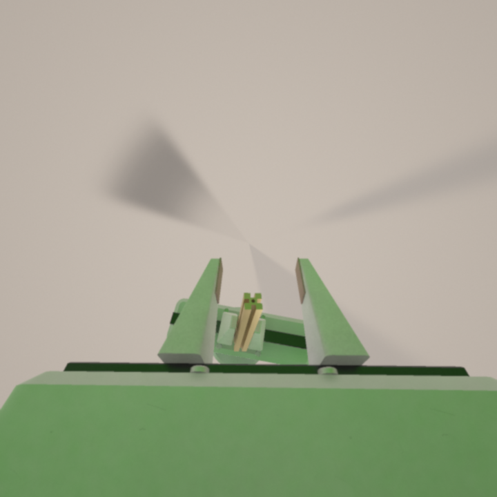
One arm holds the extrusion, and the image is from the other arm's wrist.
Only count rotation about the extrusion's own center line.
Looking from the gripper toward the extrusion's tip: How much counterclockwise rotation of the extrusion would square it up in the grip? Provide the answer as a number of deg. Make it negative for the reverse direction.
11
